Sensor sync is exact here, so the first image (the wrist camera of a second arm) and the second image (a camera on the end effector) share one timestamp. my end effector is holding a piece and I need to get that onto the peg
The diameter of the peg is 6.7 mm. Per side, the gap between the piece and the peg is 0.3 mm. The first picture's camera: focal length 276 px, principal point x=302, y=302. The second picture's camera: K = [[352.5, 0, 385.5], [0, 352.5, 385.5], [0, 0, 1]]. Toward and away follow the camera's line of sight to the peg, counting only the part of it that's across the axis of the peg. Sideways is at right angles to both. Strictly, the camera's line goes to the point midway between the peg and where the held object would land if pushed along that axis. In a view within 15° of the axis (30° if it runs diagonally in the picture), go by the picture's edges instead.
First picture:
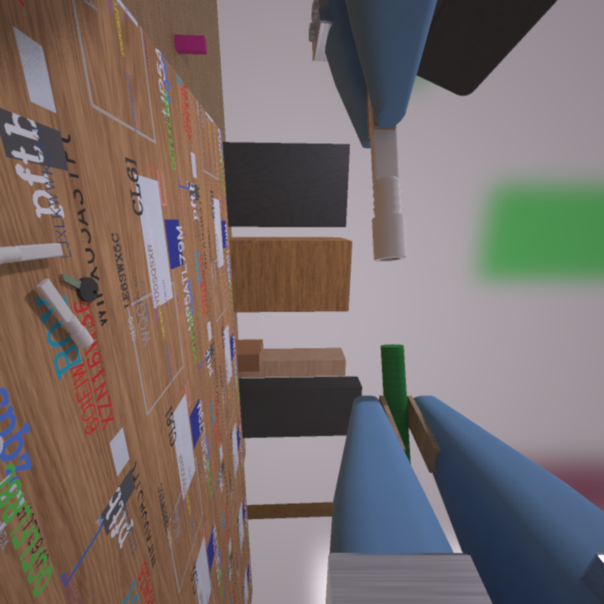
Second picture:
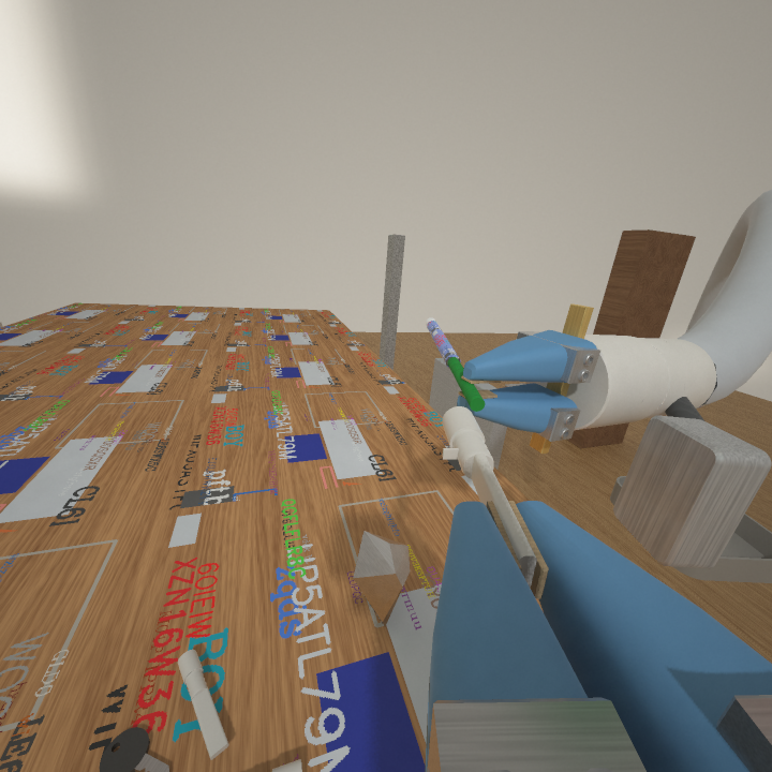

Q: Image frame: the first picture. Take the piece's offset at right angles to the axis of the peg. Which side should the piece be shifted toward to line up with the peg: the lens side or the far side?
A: the lens side
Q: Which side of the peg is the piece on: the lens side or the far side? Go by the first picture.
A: the far side
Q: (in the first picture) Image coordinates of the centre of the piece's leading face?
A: x=389, y=259
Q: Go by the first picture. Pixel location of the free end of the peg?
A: x=392, y=345
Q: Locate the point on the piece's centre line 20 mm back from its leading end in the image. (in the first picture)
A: x=387, y=203
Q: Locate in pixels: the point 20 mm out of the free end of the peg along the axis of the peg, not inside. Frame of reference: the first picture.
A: x=388, y=278
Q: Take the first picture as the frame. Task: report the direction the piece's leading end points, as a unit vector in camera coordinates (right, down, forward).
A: [0.05, 1.00, -0.01]
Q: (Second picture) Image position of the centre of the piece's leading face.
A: x=457, y=420
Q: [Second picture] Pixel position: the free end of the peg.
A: x=477, y=404
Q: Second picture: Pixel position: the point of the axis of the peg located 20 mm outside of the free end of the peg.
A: x=490, y=427
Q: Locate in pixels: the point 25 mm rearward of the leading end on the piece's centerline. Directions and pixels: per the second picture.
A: x=475, y=461
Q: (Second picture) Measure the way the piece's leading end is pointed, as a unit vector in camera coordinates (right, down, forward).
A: [-0.03, -0.39, 0.92]
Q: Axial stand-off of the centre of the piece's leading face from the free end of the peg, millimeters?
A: 28.4 mm
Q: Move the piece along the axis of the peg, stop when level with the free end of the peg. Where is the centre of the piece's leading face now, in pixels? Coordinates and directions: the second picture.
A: x=444, y=388
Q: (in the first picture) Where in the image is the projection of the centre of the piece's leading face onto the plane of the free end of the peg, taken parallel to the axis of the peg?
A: x=394, y=338
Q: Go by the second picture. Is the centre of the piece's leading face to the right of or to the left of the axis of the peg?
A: Left
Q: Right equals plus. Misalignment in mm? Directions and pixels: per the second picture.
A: -9.6 mm
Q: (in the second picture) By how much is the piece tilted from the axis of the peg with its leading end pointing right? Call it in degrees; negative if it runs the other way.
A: -1
